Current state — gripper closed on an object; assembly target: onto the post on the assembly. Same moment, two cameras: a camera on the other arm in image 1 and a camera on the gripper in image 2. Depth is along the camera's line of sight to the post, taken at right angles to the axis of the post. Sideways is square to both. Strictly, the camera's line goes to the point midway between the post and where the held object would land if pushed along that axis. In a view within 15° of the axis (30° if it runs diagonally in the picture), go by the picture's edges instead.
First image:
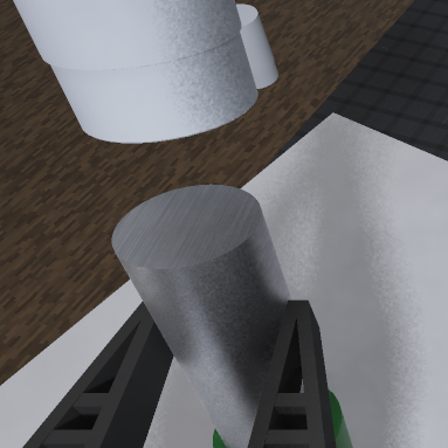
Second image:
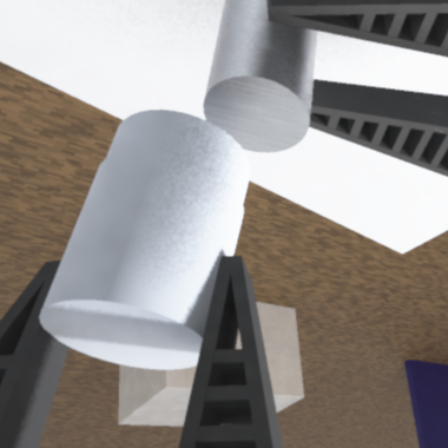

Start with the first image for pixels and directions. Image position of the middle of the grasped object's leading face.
[173, 107]

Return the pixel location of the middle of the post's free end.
[188, 223]

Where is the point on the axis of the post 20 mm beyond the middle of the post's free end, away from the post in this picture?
[140, 115]

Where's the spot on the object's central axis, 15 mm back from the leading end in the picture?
[136, 14]

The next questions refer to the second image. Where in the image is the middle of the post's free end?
[257, 117]

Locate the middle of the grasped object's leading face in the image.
[185, 156]

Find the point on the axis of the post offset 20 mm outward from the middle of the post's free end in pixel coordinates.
[247, 182]

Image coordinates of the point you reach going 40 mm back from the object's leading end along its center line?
[135, 314]

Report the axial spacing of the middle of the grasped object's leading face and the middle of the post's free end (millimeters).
14.4 mm

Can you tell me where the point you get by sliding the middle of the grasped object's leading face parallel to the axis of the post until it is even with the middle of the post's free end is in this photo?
[195, 109]

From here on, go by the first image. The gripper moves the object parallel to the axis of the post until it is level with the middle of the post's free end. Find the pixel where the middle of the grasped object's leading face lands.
[201, 179]

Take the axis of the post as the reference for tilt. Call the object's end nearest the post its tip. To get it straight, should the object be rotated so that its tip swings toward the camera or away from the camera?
Away from the camera

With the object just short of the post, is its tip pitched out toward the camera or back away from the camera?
Out toward the camera

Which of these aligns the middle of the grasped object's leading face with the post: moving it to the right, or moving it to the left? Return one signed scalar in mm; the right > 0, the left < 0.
-5.0

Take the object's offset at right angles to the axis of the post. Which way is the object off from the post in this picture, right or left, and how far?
Right, 5.0 mm

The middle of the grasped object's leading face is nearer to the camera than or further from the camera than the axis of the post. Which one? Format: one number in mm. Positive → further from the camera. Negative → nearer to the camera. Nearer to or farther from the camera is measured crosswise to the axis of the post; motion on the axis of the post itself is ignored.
13.3

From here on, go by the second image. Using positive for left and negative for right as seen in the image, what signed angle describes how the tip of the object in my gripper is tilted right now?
-4°

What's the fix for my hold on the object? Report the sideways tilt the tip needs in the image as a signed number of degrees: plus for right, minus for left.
-4°
